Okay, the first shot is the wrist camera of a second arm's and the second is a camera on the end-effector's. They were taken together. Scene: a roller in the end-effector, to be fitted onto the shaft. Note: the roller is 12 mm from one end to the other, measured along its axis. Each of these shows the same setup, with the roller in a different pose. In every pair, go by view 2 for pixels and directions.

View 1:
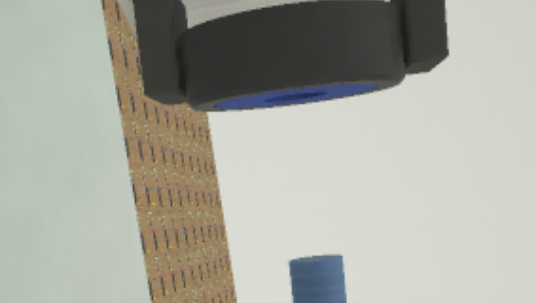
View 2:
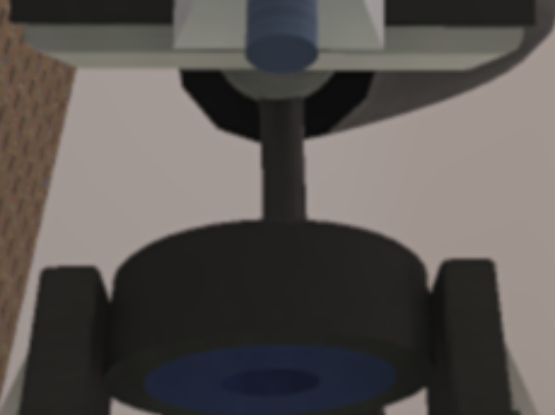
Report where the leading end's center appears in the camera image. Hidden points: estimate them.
(272, 278)
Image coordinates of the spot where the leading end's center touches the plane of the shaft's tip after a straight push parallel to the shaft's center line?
(275, 71)

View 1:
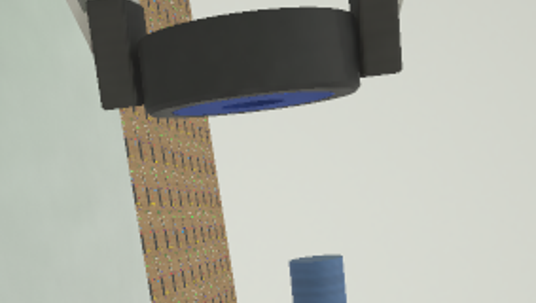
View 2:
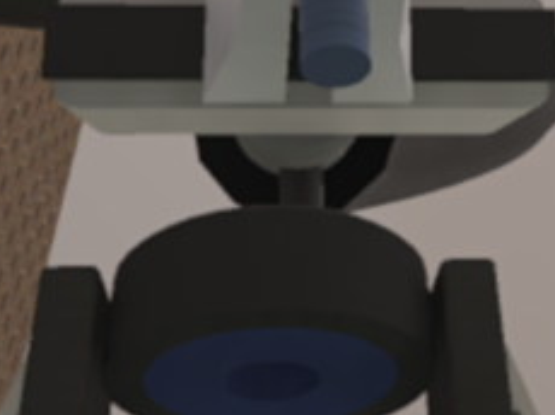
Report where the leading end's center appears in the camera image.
(272, 280)
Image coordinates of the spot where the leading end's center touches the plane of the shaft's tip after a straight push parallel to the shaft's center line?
(275, 88)

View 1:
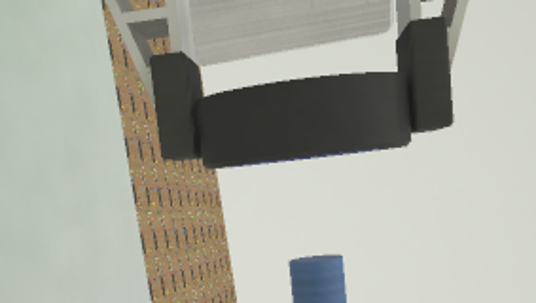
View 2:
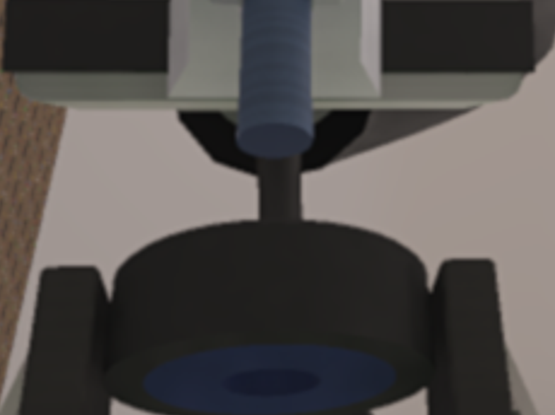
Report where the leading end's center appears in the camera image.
(272, 278)
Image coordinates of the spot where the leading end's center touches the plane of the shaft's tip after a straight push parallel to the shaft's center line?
(274, 140)
